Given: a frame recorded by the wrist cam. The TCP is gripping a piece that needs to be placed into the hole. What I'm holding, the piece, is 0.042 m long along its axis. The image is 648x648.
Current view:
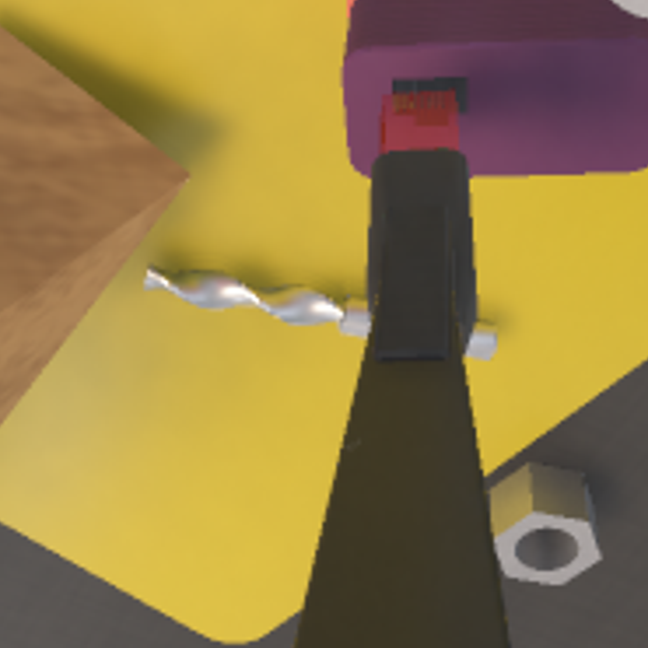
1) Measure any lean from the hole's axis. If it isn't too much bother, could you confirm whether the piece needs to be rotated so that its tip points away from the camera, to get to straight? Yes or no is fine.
Yes
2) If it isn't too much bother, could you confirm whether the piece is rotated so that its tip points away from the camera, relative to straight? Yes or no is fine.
No
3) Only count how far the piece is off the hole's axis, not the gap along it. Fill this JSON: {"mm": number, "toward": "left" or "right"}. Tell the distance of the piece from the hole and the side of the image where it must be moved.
{"mm": 1.6, "toward": "right"}
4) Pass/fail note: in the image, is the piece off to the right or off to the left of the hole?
Off to the left
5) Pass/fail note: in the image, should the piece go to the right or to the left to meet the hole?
To the right
